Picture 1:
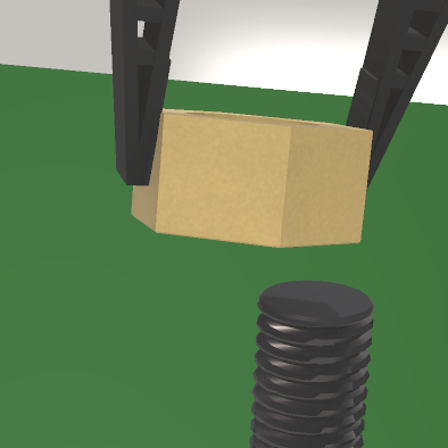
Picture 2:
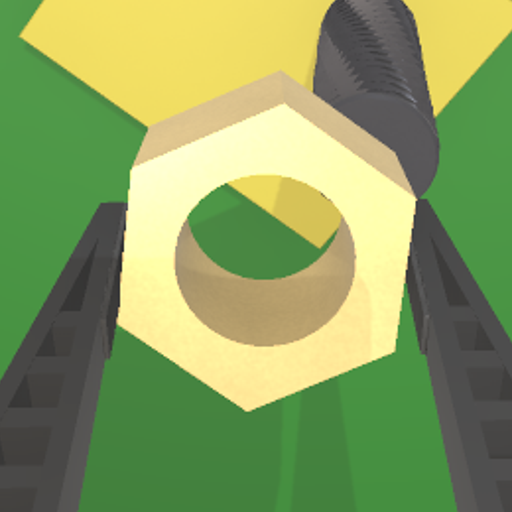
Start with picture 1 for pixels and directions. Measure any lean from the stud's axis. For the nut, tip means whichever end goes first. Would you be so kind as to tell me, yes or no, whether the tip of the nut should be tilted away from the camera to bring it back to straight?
Yes

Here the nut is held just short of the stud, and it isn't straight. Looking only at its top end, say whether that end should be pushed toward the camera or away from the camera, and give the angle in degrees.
Toward the camera, 9°

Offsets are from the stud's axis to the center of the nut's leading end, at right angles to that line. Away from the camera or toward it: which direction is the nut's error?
Toward the camera.

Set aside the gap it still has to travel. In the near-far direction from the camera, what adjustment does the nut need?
Move it farther from the camera.

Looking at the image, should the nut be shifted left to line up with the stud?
No

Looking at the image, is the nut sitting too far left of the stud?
Yes

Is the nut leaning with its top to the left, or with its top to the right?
Top to the right

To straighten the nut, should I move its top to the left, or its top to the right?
Top to the left
